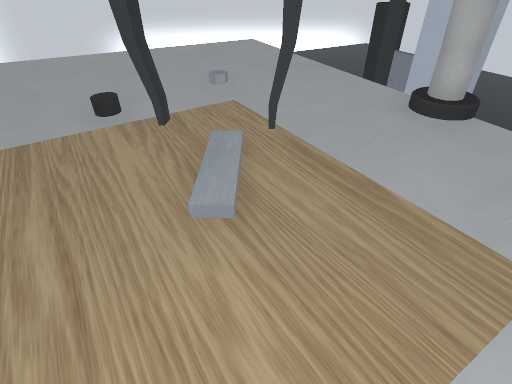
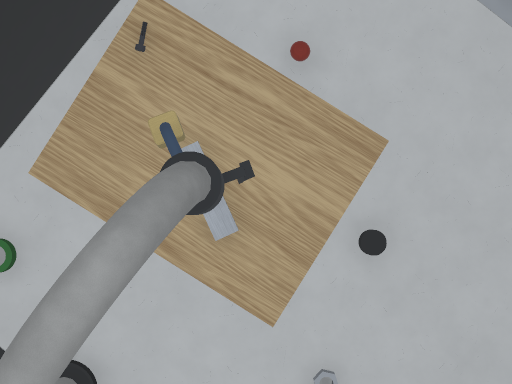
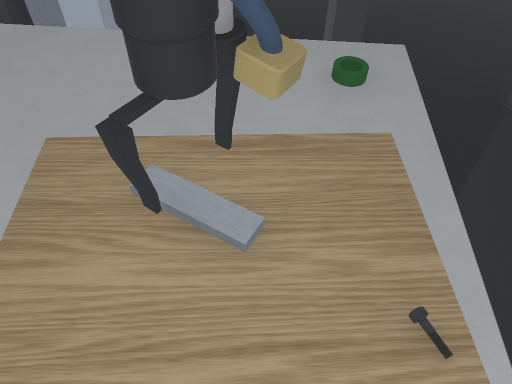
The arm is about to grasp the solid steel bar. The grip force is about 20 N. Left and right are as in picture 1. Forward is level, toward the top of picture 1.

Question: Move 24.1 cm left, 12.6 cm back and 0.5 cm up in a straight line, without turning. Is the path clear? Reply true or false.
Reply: true
